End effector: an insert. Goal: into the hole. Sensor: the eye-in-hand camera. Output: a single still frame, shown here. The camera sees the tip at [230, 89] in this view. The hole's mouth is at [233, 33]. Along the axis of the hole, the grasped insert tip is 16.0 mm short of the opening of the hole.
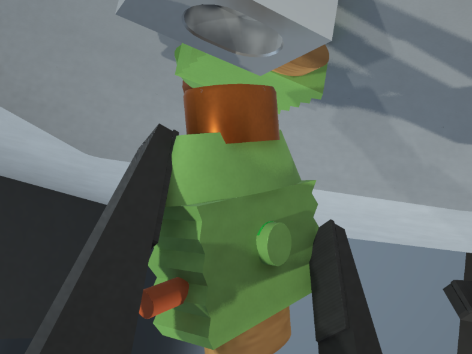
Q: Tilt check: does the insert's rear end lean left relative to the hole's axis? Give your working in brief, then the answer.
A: Tip at [230, 89]
50 mm back along its center line: [244, 266]
If it were straight, that would be at [194, 270]
The difference has a component of 50.8 px right
At about 3.68 px/mm, that's 50.8 / 3.68 = 13.8 mm
Its rear end leans asin(13.8 / 50) = 16° that way, so its tip points left
So: No
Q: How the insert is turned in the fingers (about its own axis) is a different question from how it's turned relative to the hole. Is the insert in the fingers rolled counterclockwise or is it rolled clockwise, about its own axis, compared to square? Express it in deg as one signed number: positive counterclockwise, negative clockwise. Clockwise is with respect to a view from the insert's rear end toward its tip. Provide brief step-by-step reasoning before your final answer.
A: Across its tip, its midline runs from [205, 94] to [258, 84]
Square in the fingers, that would run from [216, 94] to [246, 84]
So it's rolled about 24° clockwise
So: -24
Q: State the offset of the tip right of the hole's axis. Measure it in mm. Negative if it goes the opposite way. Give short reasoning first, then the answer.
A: Tip at [230, 89], hole at [233, 33]
Gap along the axis ≈ 16.0 mm
Pushed straight in, it lands at [240, 37]
Its miss has a component of 8.2 px right
Scale that way ≈ 3.56 px/mm
Offset = 8.2 / 3.56 = 2.3 mm
So: 2.3
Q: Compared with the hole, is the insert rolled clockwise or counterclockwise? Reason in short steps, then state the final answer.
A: Across its tip, its midline runs from [205, 94] to [258, 84]
Matched to the hole, that would run from [214, 94] to [248, 84]
So it's rolled about 21° clockwise
So: Clockwise
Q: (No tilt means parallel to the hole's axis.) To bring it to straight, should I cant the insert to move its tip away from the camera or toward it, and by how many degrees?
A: Tip away from the camera, 14°
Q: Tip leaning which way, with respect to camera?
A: Toward the camera.
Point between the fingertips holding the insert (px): [249, 188]
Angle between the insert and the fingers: 50 degrees
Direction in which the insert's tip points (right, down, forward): [-0.08, -0.99, -0.08]
